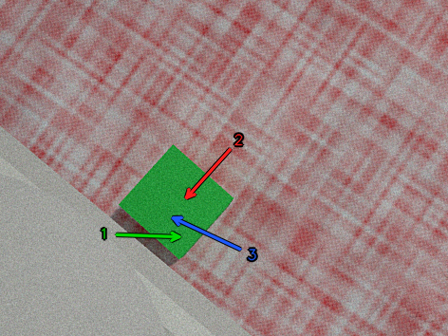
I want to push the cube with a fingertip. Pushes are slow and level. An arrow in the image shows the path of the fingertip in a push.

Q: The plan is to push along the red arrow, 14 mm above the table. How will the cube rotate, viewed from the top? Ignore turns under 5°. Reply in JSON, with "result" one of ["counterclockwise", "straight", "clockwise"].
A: {"result": "straight"}
